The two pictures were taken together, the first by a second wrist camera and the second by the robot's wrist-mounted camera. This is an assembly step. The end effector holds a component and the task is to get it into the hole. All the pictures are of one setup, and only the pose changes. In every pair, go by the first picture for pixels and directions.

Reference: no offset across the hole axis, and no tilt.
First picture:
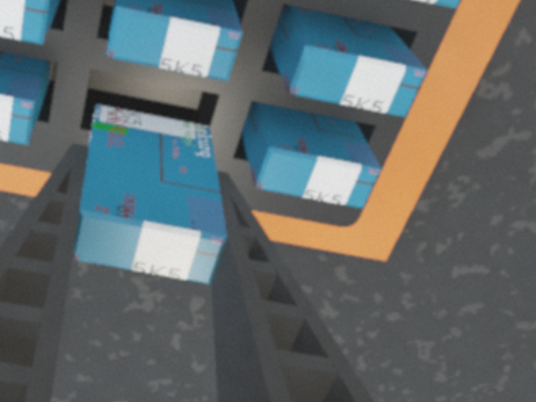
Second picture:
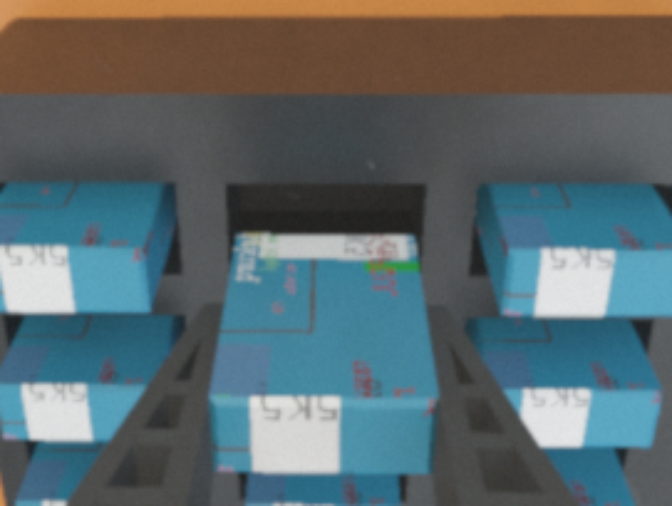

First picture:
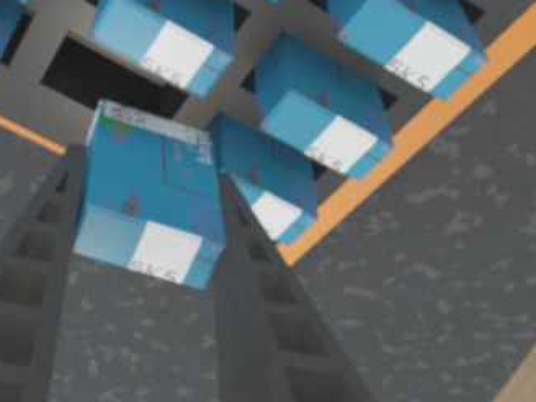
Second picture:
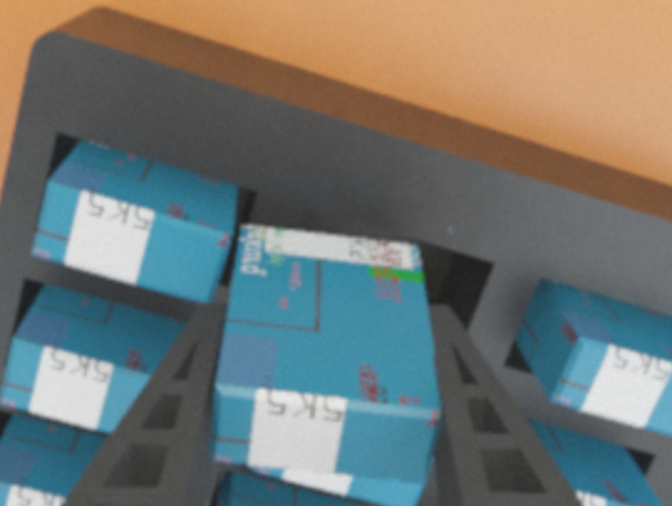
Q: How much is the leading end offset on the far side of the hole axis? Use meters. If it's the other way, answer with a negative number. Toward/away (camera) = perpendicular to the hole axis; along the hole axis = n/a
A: 0.005
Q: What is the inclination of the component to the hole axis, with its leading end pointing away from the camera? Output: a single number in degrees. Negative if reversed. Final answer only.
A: 9

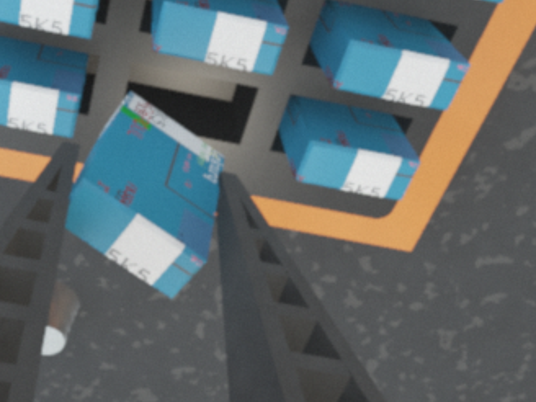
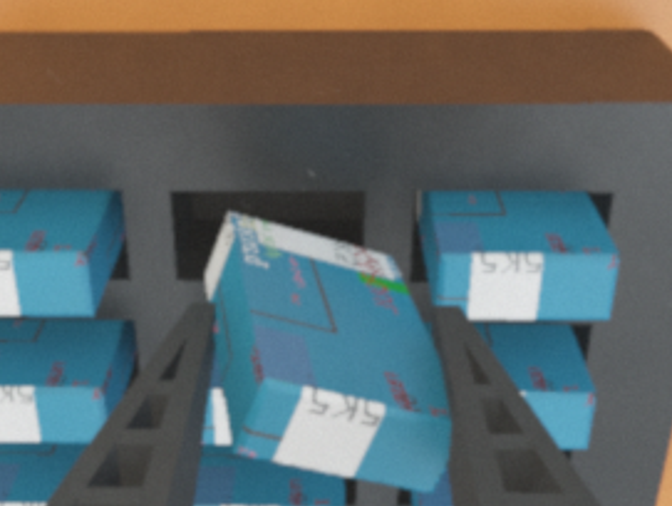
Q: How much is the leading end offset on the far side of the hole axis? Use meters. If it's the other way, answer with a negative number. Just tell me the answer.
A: 0.001
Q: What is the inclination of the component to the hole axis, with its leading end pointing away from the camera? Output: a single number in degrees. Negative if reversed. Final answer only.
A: 5

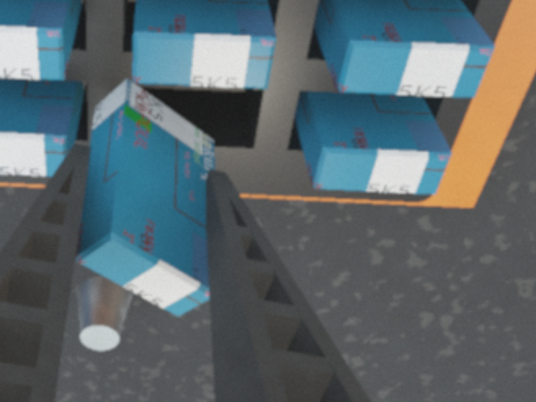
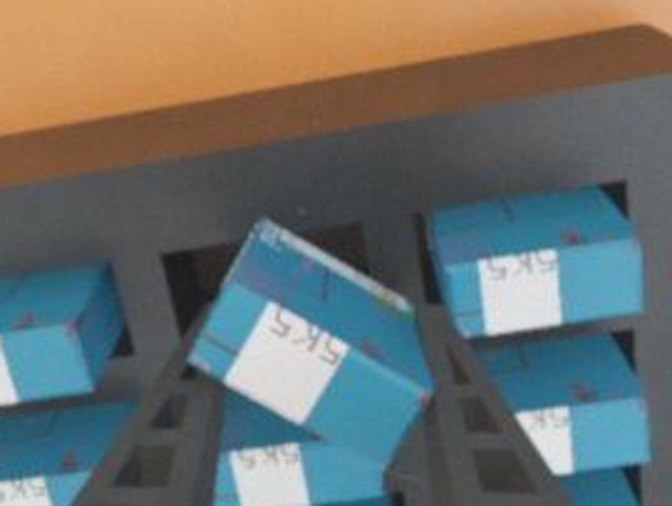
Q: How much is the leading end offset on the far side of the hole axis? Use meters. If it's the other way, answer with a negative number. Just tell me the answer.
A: -0.001
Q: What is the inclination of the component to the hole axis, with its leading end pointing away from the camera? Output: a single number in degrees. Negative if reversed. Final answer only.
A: -8

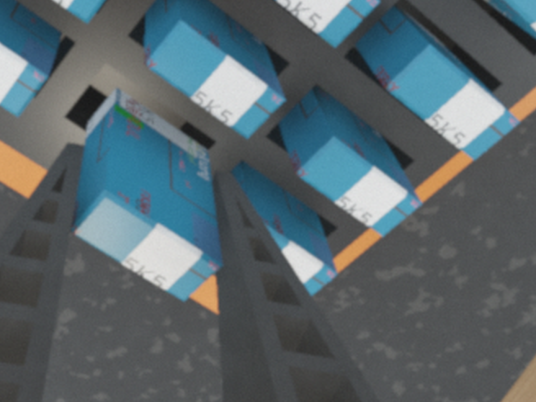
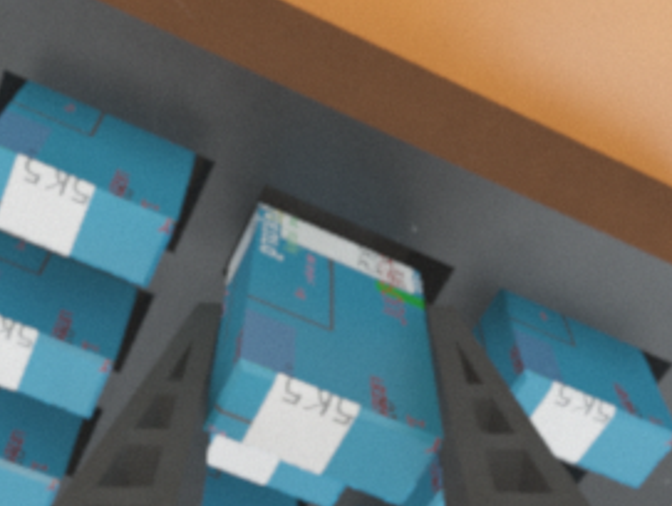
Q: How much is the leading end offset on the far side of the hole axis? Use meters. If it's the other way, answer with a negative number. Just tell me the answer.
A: 0.001
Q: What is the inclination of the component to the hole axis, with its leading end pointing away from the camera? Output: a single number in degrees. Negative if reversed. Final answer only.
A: 0
